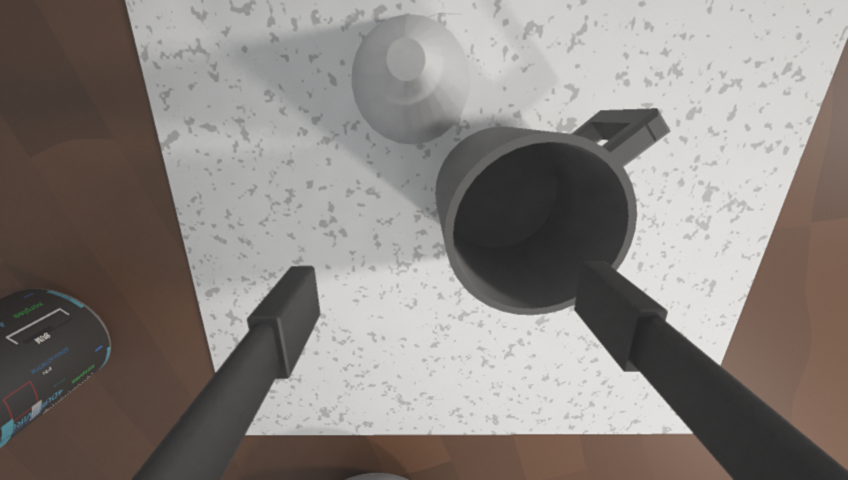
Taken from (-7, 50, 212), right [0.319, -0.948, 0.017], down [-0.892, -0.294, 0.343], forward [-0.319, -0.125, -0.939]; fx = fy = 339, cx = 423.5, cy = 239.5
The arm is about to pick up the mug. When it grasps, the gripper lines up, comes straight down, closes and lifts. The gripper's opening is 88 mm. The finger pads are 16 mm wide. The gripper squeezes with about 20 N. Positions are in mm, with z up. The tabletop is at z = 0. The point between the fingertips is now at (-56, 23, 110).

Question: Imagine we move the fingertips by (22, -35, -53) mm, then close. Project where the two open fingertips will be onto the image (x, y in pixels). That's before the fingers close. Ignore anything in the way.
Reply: (430, 218) and (613, 216)

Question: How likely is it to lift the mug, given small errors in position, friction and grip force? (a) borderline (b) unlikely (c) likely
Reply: c

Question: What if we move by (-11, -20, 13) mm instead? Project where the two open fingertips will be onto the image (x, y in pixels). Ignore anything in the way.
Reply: (361, 357) and (633, 351)

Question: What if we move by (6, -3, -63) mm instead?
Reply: (361, 222) and (534, 220)

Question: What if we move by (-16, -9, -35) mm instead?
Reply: (351, 289) and (544, 286)

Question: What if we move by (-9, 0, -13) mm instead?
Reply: (322, 293) and (550, 289)
